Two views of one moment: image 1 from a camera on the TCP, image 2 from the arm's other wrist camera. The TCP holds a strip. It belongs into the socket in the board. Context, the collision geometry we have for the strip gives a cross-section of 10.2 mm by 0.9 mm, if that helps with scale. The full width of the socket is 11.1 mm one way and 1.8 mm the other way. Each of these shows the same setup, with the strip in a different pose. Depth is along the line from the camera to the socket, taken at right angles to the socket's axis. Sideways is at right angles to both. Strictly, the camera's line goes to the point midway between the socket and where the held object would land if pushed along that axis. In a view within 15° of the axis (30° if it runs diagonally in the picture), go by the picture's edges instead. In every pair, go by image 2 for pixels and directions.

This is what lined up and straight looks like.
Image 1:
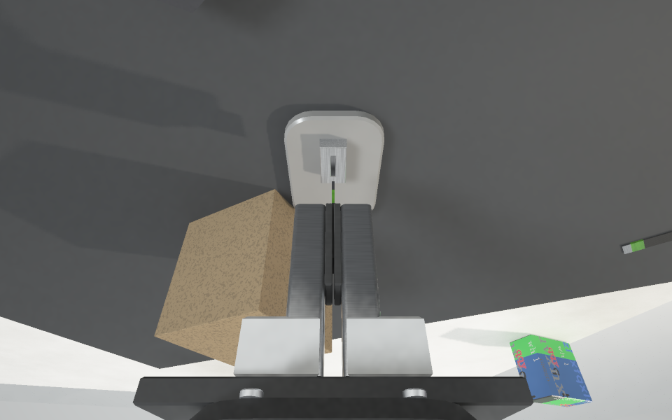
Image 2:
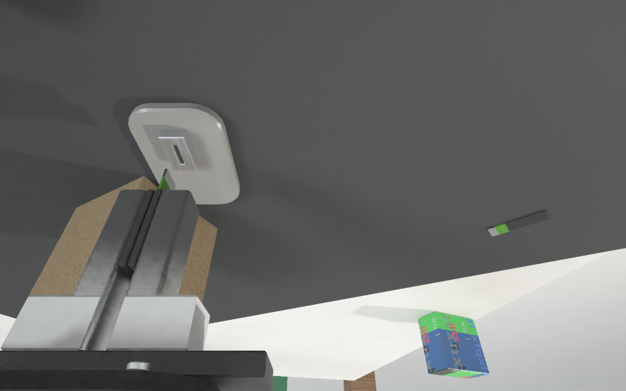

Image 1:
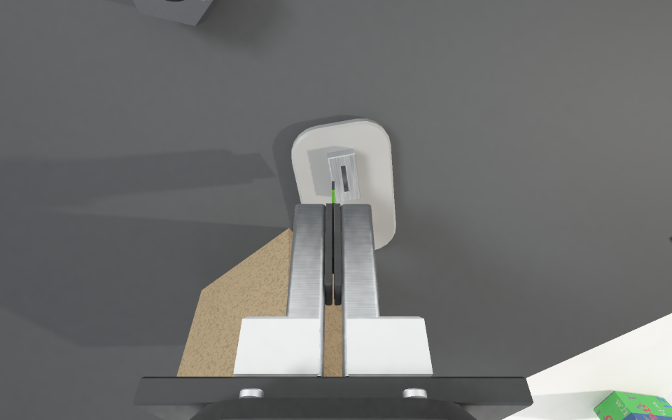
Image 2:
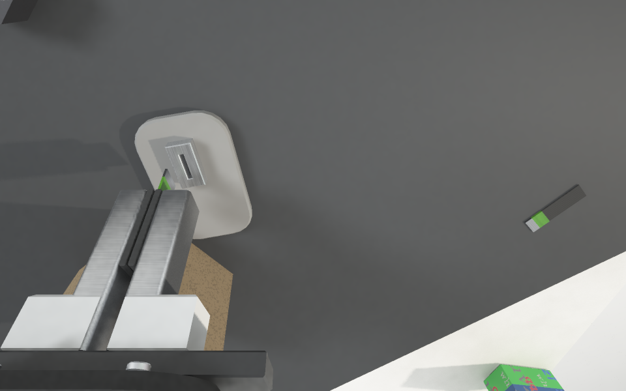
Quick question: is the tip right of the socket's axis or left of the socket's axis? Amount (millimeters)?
Left, 3.3 mm
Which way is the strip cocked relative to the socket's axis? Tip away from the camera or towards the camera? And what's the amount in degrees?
Towards, 20 degrees
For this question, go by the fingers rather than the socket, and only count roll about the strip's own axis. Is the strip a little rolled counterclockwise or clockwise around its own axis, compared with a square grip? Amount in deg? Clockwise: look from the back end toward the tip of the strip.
0 degrees
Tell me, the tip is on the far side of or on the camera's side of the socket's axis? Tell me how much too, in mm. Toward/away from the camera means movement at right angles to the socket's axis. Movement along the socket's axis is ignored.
Far side, 4.2 mm
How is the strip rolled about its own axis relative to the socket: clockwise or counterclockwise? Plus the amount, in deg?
Clockwise, 7 degrees
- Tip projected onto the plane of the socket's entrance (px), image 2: [173, 171]

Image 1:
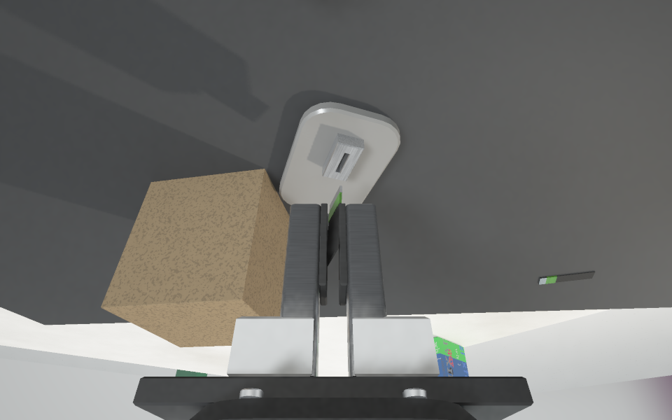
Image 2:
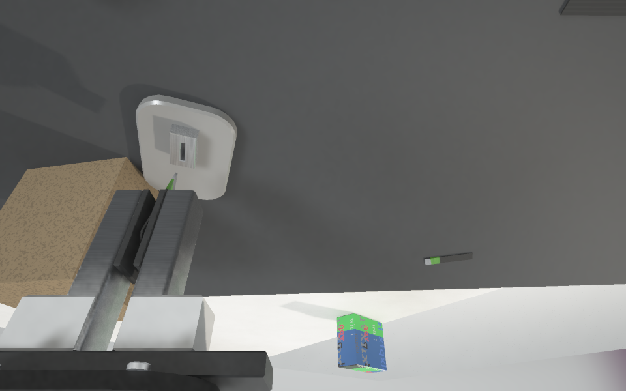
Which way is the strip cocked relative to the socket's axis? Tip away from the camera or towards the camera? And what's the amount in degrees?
Away, 13 degrees
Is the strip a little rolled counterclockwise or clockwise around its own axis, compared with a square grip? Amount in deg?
Clockwise, 22 degrees
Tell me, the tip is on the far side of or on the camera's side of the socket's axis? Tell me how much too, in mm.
Far side, 5.9 mm
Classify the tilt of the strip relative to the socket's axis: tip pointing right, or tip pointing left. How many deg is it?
Right, 8 degrees
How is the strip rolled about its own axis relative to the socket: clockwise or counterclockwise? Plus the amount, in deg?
Clockwise, 3 degrees
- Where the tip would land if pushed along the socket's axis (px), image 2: [181, 161]

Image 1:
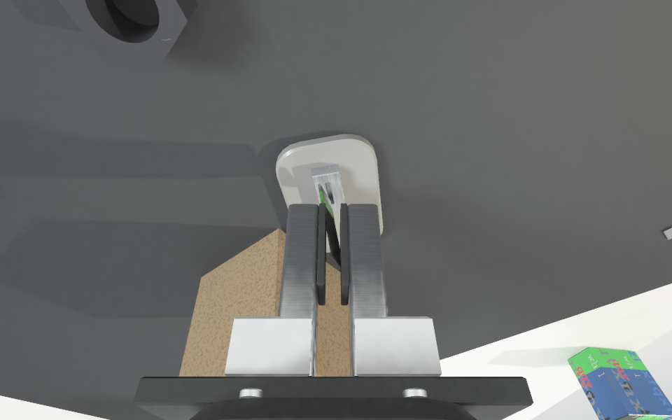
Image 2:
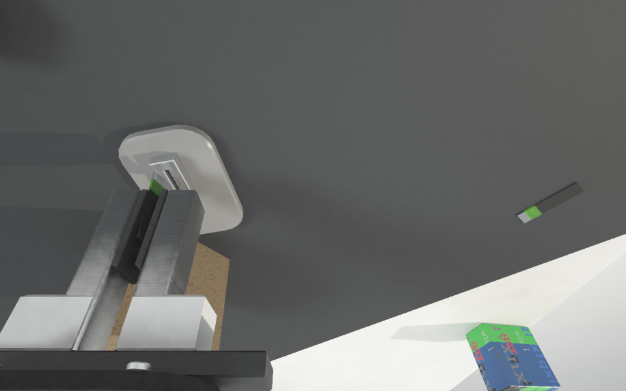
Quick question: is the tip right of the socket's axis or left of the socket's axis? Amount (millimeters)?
Left, 3.3 mm
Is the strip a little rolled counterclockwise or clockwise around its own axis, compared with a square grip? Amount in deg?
Counterclockwise, 22 degrees
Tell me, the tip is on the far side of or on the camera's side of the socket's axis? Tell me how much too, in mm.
Camera's side, 1.6 mm
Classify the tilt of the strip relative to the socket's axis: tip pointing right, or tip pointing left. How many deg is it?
Left, 5 degrees
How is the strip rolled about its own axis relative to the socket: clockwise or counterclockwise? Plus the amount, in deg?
Counterclockwise, 13 degrees
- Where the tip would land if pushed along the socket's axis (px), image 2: [164, 175]

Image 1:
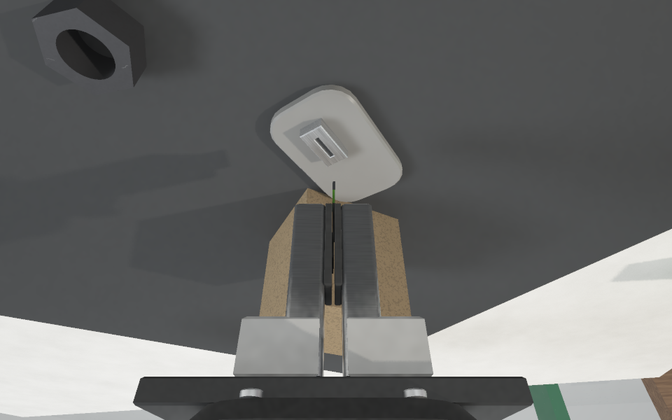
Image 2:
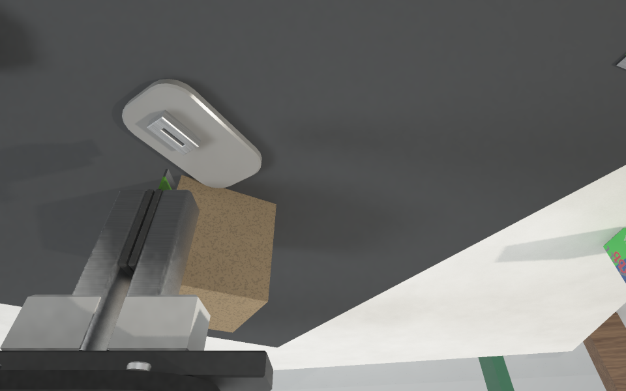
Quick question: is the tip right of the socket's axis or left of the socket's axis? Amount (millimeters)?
Right, 4.6 mm
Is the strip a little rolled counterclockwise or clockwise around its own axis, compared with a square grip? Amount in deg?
0 degrees
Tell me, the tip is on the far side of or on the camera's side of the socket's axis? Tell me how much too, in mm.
Far side, 0.1 mm
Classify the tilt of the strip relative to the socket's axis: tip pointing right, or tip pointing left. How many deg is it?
0 degrees
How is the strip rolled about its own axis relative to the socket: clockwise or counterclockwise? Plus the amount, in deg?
Clockwise, 33 degrees
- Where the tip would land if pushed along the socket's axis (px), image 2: [183, 141]
